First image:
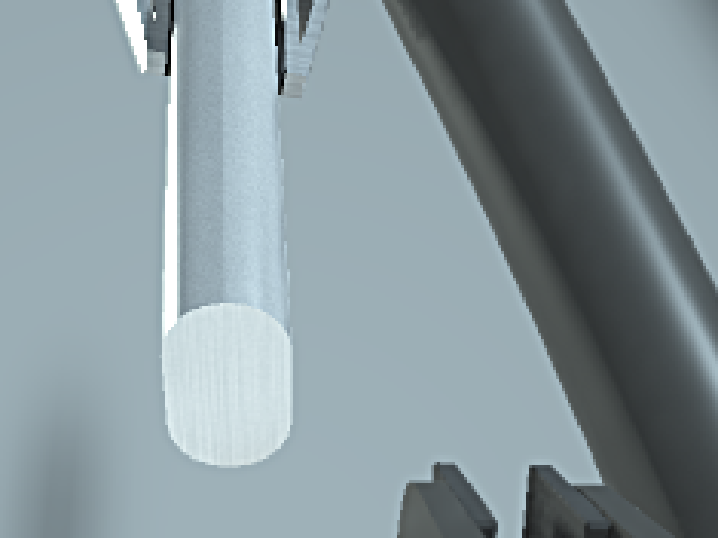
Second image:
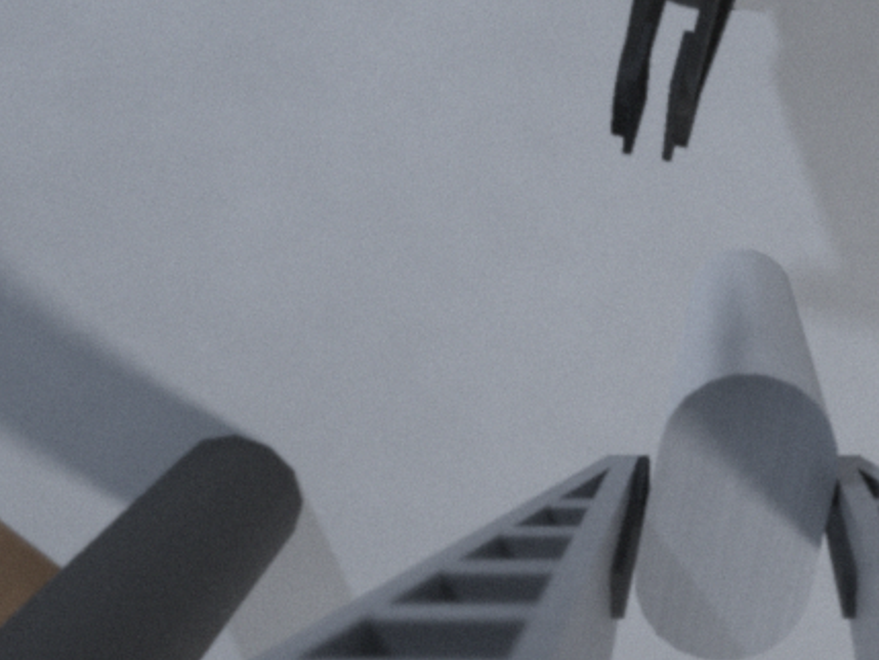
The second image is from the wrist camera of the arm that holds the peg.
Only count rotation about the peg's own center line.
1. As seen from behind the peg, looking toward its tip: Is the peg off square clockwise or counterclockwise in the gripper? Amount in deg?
Clockwise, 11.4°
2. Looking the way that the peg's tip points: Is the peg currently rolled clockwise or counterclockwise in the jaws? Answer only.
Clockwise
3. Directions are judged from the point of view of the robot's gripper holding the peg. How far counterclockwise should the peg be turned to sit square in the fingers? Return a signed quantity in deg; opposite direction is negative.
11.4
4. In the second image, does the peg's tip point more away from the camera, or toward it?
Away
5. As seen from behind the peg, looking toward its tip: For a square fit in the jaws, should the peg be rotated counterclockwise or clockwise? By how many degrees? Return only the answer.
Counterclockwise, 11.4°
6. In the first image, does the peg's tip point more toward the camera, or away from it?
Toward
